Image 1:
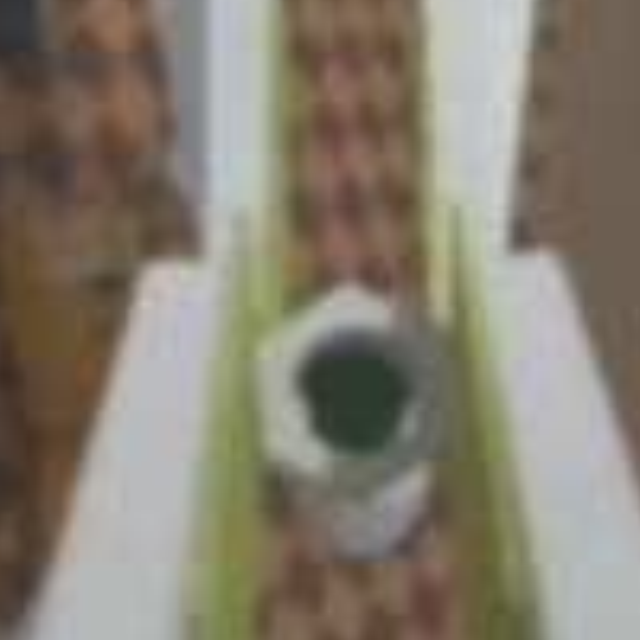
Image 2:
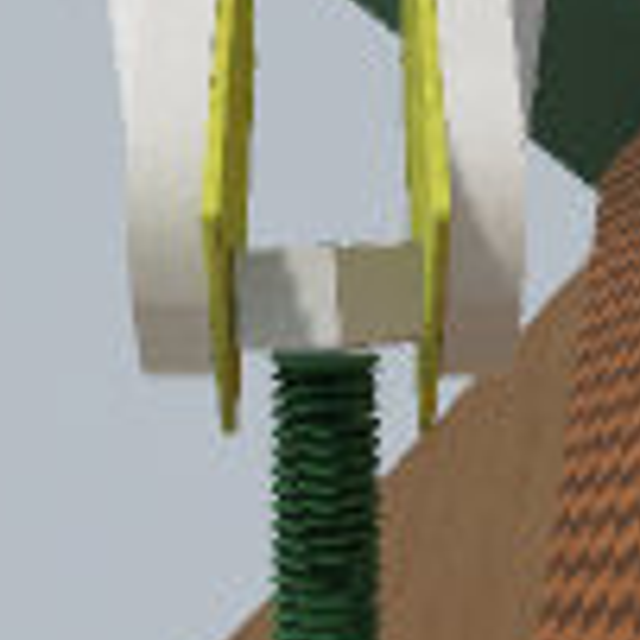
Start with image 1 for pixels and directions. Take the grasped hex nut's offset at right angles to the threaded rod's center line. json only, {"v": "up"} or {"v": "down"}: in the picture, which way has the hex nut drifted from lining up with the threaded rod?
{"v": "down"}

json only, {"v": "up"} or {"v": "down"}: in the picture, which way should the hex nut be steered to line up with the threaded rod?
{"v": "up"}

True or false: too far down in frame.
True

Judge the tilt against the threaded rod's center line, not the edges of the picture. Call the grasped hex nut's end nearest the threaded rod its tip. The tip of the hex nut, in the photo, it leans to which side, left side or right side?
left
